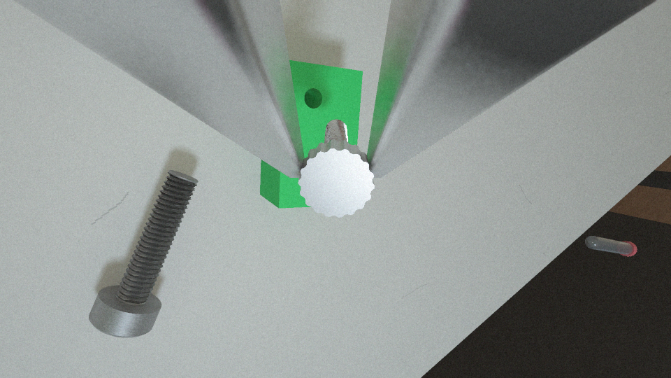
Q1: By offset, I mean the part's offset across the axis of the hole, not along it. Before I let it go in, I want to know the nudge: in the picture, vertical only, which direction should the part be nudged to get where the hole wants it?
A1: Up

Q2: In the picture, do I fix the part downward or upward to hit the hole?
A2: Fix it upward in the picture.

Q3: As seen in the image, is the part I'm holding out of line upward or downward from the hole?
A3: downward

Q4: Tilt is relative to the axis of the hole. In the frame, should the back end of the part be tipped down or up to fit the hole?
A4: up

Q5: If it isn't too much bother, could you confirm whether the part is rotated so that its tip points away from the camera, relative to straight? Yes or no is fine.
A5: Yes

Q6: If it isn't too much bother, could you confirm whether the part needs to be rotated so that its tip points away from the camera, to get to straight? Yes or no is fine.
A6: No

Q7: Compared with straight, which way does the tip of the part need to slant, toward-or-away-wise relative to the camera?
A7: Toward the camera
